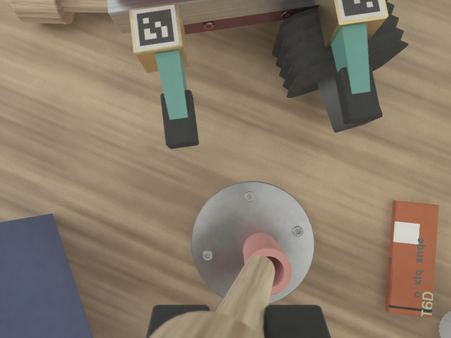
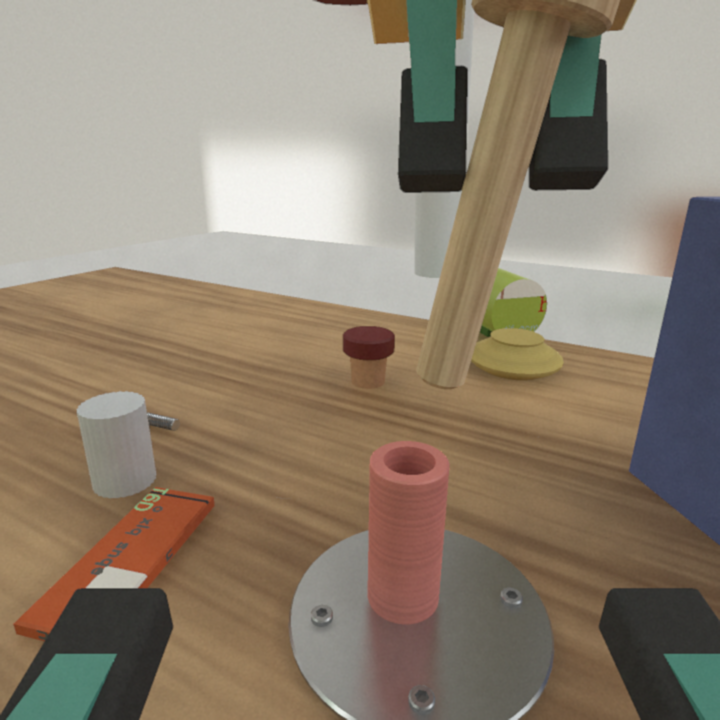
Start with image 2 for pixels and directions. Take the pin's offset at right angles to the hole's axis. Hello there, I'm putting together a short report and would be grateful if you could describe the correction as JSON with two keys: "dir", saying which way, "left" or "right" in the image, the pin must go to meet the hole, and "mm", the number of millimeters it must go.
{"dir": "left", "mm": 5.0}
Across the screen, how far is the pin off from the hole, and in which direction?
5.0 mm to the right
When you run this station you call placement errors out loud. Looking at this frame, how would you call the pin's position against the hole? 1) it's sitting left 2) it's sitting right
2
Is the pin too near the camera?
Yes
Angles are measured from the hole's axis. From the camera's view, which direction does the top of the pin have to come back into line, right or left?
Left
